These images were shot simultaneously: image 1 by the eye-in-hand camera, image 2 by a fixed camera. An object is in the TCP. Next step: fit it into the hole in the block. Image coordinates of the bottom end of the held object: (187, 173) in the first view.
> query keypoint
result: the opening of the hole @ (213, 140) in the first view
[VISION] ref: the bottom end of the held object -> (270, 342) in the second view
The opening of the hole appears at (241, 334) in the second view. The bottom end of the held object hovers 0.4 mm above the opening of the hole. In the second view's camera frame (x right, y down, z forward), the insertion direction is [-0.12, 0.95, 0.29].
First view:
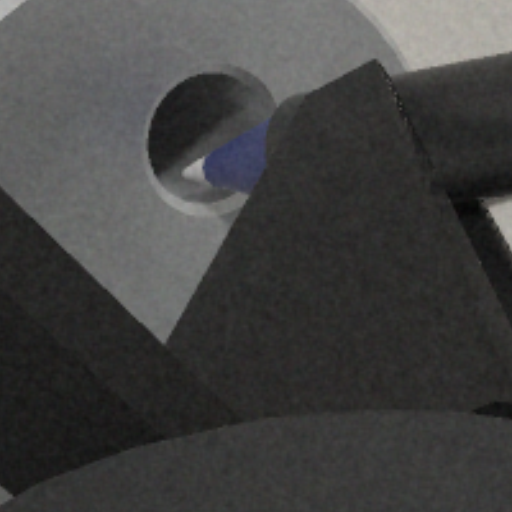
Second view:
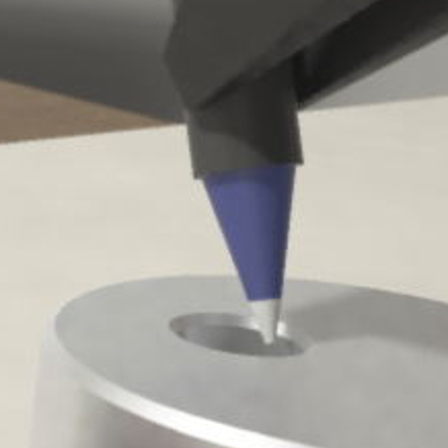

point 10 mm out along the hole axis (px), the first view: (256, 157)
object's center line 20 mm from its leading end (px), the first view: (310, 154)
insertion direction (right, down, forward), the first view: [-0.55, -0.20, 0.81]
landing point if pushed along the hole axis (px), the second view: (270, 346)
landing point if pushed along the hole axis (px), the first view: (185, 173)
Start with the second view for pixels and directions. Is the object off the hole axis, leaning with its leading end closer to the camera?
yes
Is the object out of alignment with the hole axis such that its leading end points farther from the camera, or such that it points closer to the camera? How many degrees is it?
14.3° closer
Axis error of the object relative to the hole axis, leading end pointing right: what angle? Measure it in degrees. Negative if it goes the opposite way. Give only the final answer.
15.6
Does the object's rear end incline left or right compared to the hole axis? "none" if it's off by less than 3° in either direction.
left
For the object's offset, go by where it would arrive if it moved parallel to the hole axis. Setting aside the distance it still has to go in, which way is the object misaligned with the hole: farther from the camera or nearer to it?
Nearer
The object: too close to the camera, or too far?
Too close
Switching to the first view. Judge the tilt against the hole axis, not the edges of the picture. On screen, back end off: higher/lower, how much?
Higher, 20.0°
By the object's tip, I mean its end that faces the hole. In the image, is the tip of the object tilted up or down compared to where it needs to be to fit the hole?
down
